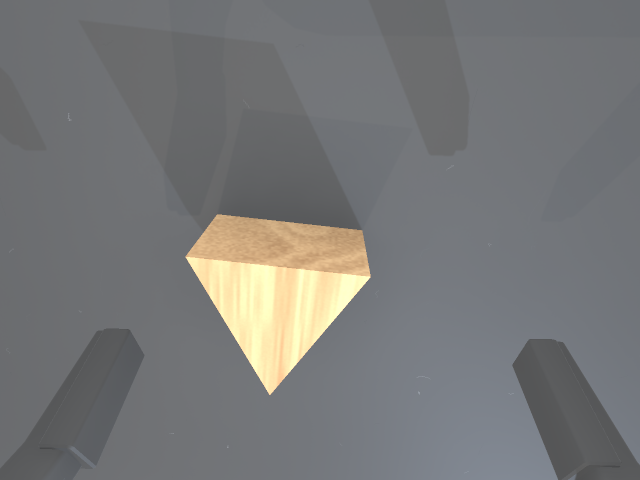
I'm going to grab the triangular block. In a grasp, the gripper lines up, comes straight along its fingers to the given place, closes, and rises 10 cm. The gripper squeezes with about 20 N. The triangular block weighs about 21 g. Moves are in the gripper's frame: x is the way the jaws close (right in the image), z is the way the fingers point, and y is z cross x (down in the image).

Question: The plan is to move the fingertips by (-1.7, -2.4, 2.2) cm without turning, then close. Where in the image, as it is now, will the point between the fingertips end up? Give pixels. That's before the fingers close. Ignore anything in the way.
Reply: (268, 232)

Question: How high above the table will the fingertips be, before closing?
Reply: 1.7 cm

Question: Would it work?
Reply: Yes.
